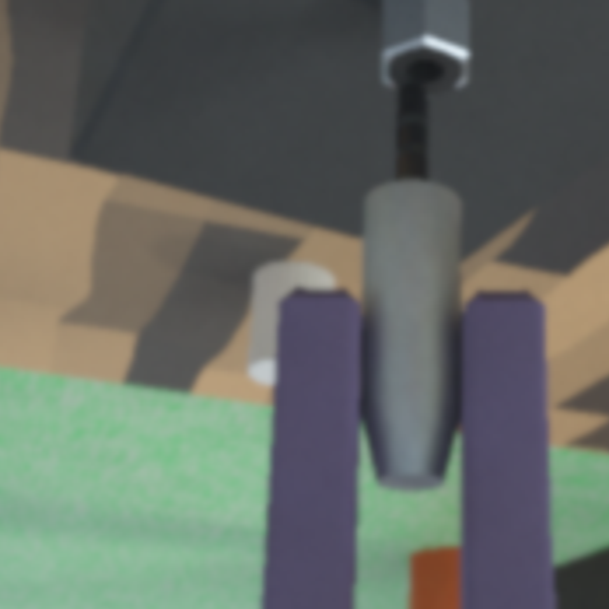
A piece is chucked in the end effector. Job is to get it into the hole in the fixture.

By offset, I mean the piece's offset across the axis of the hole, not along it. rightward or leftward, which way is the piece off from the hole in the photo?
leftward
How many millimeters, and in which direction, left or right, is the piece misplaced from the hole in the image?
1.3 mm, left
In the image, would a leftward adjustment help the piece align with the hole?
No
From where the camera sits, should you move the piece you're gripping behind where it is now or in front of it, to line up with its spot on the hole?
In front
